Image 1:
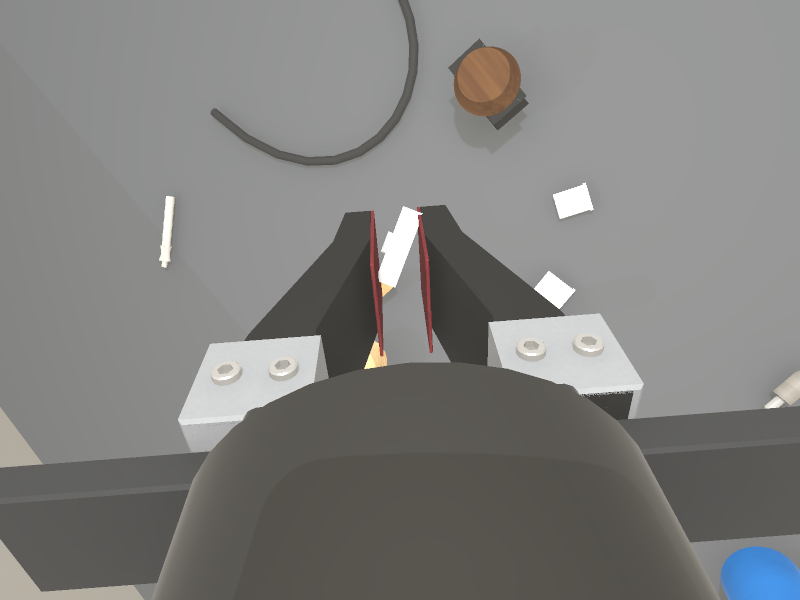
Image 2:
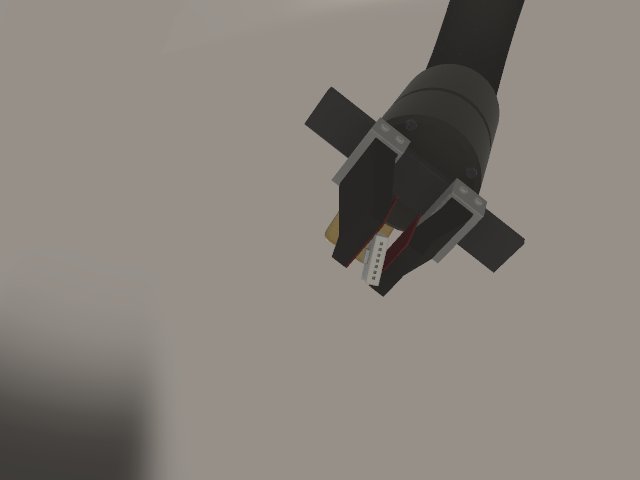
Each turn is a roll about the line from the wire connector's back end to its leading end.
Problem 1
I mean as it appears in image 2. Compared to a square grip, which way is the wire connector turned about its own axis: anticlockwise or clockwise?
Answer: anticlockwise

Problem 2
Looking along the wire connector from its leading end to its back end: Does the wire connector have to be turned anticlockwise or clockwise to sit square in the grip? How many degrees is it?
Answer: clockwise, 25.3°

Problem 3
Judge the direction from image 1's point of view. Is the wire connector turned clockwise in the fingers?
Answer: yes

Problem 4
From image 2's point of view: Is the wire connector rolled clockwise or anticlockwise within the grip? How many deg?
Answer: anticlockwise, 25.3°
